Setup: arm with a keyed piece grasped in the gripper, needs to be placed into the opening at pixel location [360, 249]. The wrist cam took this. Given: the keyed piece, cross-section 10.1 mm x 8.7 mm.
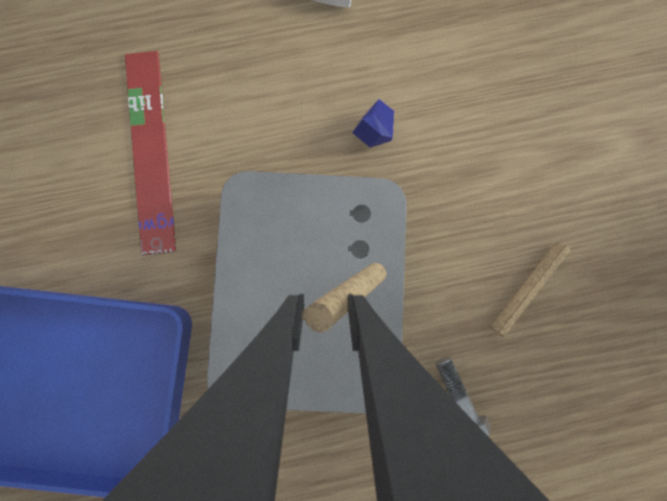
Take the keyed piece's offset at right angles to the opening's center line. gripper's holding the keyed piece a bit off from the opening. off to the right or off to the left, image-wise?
to the right

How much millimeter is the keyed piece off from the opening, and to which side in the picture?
3 mm to the right

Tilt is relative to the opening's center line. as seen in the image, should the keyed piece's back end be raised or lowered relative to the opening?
it should be raised.

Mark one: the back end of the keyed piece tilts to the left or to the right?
left

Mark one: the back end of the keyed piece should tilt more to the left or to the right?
right

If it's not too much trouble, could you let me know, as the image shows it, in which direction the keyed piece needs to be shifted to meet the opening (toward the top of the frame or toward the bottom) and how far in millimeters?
Toward the top of the frame, 13 mm

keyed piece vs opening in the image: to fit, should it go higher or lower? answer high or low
high

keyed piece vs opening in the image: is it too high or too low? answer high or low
low
